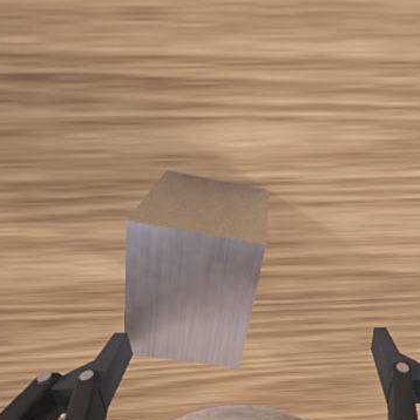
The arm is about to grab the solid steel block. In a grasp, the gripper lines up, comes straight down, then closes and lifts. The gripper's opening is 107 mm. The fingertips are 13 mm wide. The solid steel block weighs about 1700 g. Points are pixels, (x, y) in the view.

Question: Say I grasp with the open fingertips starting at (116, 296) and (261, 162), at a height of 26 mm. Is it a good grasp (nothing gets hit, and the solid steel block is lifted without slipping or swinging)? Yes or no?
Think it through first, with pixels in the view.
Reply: Way in: clear.
The fingers overlap it by 33 mm from their tips.
They meet a corner or a slope.
That's too steep for friction to hold.
Answer: No
